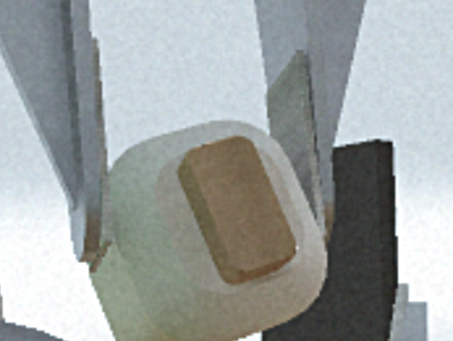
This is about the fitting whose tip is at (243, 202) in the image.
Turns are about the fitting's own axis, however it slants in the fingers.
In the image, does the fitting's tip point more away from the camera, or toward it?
Toward

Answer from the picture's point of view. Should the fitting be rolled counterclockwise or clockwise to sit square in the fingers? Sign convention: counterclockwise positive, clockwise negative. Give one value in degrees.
-17

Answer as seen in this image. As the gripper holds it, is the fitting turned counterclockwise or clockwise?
Counterclockwise
